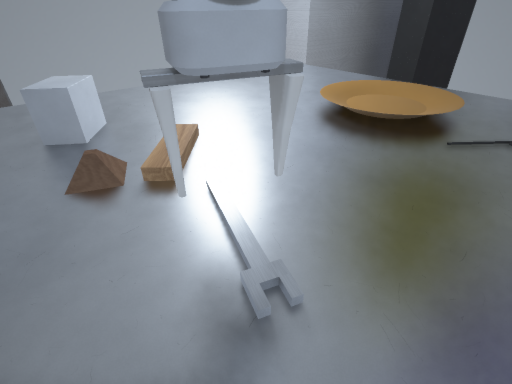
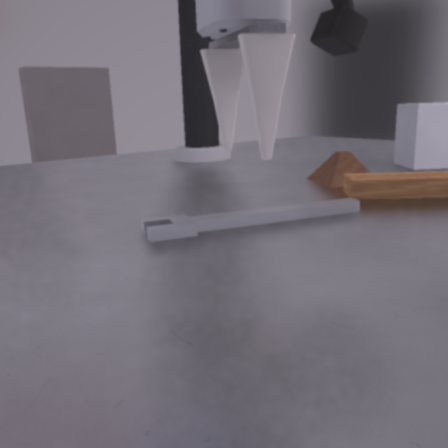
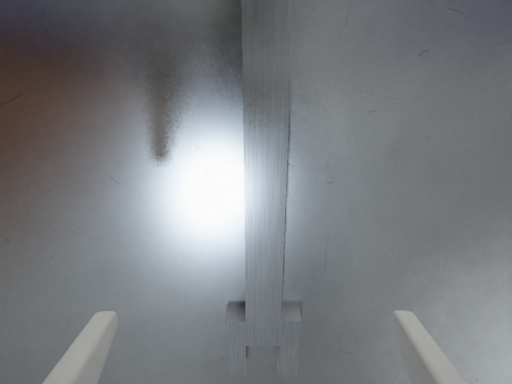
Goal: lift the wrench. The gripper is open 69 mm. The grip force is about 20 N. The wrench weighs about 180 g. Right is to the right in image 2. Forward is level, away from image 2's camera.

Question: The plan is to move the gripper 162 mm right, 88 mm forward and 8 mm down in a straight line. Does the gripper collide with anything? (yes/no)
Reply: no
